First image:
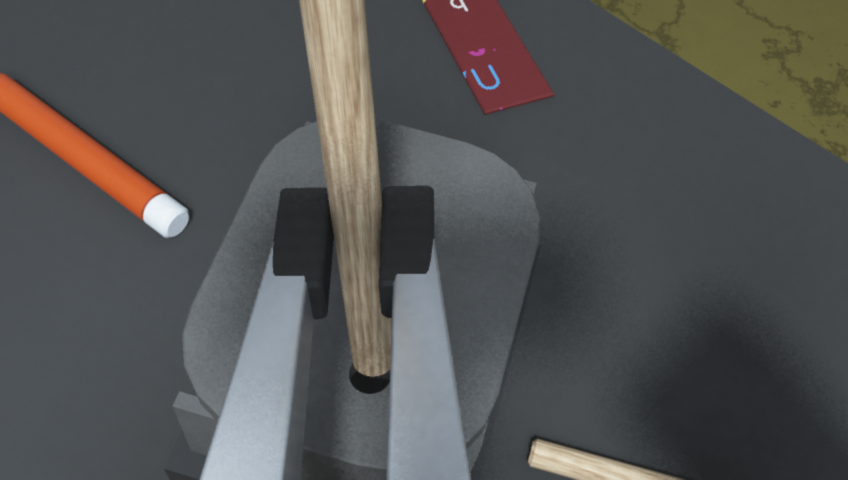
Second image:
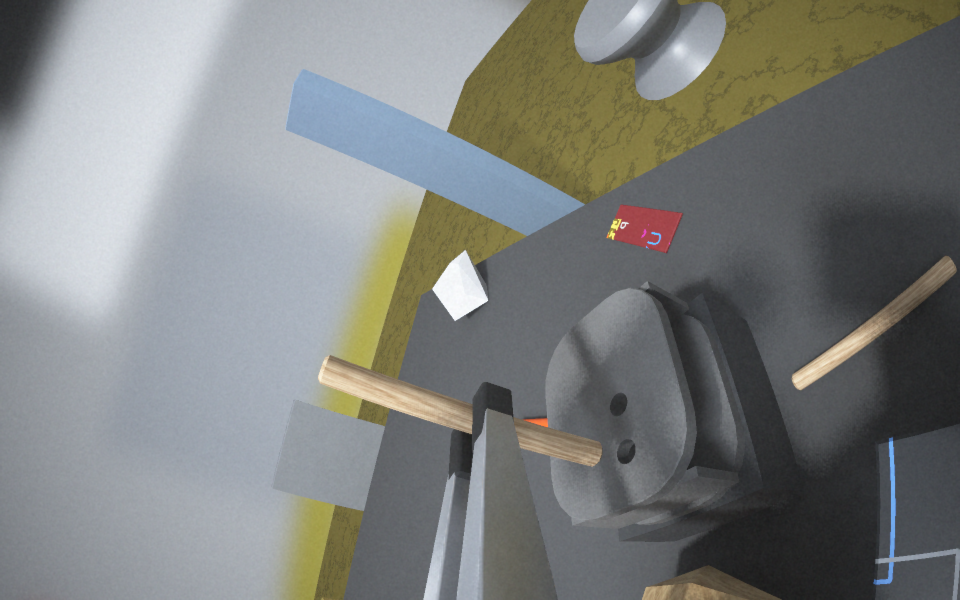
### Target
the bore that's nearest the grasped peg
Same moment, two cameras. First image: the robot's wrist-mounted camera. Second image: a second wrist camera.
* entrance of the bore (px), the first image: (370, 374)
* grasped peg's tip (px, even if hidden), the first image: (374, 361)
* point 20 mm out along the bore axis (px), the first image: (371, 322)
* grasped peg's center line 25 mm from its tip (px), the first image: (362, 263)
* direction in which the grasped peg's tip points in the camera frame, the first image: [0.03, 0.66, 0.75]
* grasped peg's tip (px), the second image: (596, 454)
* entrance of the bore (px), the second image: (626, 451)
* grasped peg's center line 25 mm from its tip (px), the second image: (514, 431)
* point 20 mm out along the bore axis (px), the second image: (575, 440)
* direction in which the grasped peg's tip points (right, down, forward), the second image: [0.91, 0.35, 0.21]
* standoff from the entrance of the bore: 14.1 mm
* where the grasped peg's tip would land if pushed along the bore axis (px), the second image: (632, 461)
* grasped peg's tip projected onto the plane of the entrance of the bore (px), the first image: (372, 395)
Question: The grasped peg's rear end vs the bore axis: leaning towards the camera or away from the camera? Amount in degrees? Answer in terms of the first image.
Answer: 8° away
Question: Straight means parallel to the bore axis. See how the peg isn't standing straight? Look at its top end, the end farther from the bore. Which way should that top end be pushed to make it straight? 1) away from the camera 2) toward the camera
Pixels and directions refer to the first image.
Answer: 2
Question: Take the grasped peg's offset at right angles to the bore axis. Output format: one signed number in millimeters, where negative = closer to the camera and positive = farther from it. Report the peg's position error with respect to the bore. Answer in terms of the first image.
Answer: -4.1
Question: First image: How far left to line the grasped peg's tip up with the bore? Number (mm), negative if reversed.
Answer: 0.6
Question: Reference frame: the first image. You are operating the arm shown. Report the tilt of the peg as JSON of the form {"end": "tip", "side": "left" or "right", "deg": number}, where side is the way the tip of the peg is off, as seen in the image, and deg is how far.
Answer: {"end": "tip", "side": "right", "deg": 5}
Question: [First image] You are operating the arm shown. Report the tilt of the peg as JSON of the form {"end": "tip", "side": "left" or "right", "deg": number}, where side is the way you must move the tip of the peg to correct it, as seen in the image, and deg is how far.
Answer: {"end": "tip", "side": "left", "deg": 5}
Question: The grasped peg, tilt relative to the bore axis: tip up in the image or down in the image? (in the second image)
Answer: down
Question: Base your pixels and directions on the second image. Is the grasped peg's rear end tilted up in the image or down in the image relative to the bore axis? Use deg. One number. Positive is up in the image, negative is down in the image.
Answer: 2
